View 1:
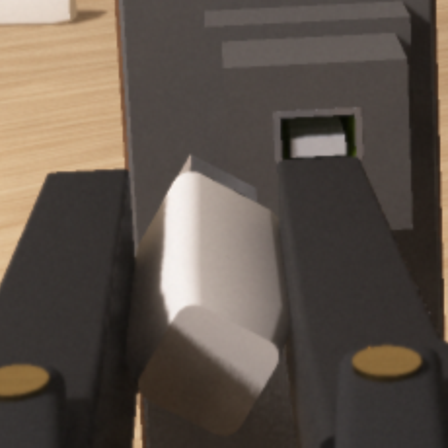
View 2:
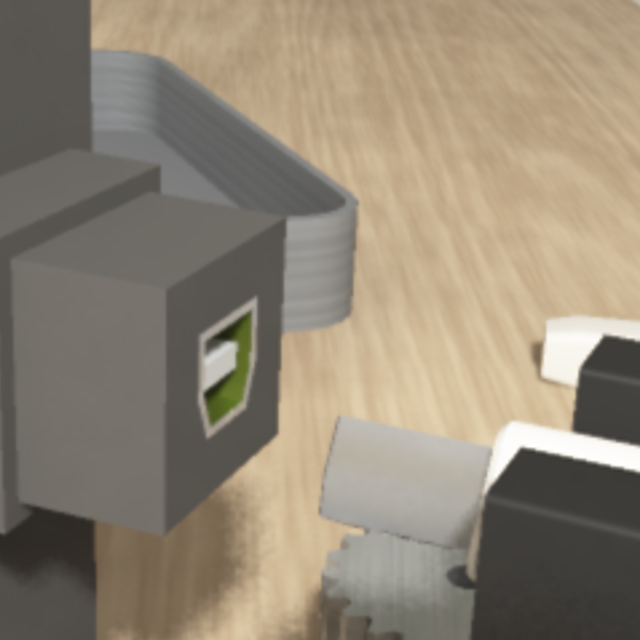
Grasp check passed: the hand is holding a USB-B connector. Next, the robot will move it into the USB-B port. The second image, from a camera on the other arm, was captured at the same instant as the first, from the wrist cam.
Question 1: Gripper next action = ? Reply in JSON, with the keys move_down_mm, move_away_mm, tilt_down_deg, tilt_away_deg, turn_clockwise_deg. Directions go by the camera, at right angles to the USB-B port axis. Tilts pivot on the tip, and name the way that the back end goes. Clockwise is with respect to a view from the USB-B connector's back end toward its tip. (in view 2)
{"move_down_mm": -5.9, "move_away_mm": 11.8, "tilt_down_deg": 0, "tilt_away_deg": 0, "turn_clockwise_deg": -32}
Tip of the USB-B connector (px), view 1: x=207, y=198
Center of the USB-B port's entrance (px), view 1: x=318, y=149
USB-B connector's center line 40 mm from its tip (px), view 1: x=208, y=354
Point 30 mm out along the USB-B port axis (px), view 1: x=339, y=239
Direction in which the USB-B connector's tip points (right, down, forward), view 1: [-0.01, -0.18, 0.98]
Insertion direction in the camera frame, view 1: [-0.01, -0.18, 0.98]
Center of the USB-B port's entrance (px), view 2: x=227, y=369
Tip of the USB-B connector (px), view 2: x=341, y=471
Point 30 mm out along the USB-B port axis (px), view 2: x=578, y=443
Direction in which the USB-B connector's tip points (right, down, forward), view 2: [-0.95, -0.19, 0.23]
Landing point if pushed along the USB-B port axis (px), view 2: x=149, y=429
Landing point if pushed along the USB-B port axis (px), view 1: x=206, y=155
